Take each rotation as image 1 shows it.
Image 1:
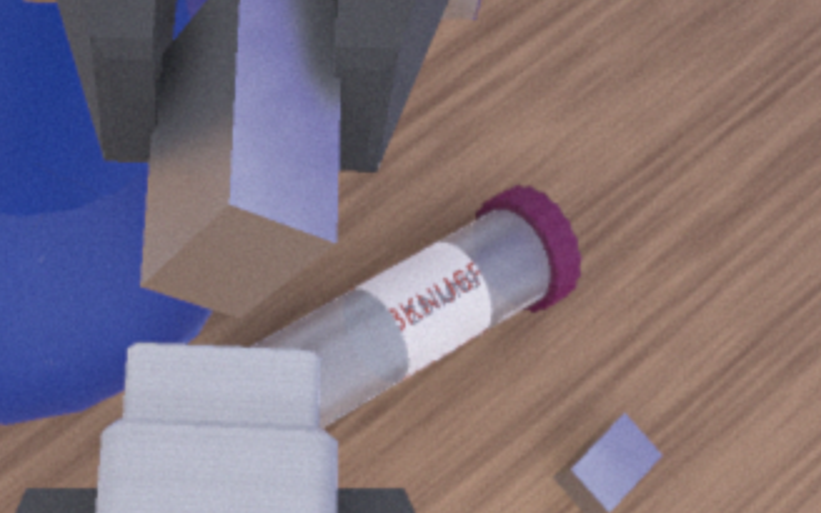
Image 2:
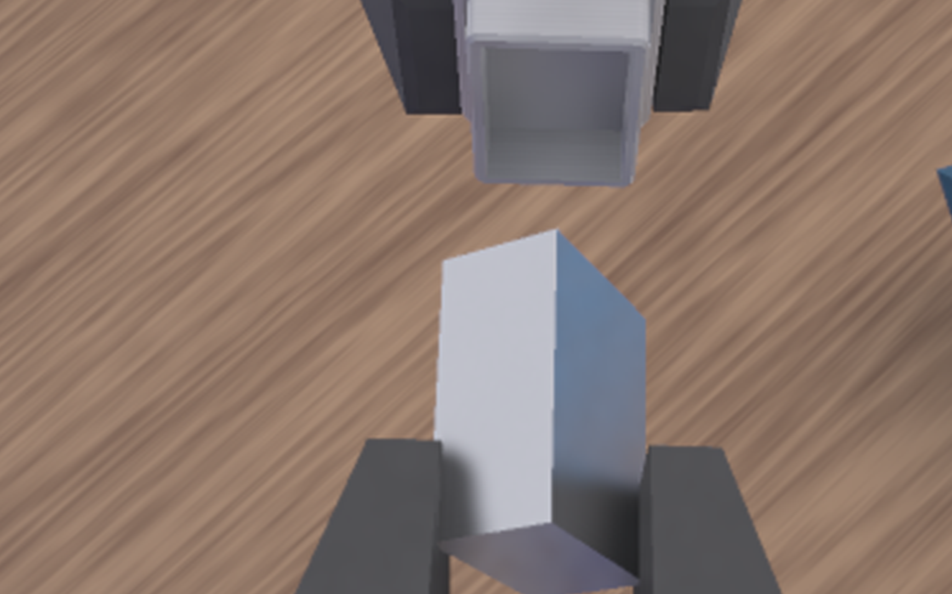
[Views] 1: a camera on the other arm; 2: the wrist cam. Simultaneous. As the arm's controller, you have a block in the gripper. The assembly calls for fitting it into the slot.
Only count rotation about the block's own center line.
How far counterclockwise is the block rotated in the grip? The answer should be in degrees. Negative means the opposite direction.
-30
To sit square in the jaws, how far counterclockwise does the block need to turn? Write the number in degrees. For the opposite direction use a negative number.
30
